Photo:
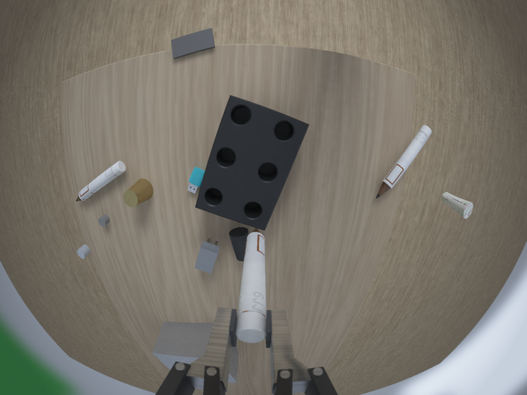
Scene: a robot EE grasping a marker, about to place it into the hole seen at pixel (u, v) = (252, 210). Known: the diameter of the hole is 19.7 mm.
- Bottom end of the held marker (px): (256, 227)
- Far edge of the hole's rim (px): (252, 218)
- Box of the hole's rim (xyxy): [243, 202, 261, 218]
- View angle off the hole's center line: 24°

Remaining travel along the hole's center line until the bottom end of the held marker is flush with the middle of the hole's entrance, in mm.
Can't tell exactly from this far: roughly 0 to 13 mm. A closer look would settle it.
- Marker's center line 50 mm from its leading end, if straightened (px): (255, 254)
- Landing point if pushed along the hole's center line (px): (256, 224)

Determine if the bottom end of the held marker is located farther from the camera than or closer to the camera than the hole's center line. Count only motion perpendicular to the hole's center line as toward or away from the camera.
Farther

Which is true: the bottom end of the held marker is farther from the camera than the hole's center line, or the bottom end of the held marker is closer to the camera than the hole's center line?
Farther

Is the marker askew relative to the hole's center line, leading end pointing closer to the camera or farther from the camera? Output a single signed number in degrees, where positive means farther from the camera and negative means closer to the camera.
1
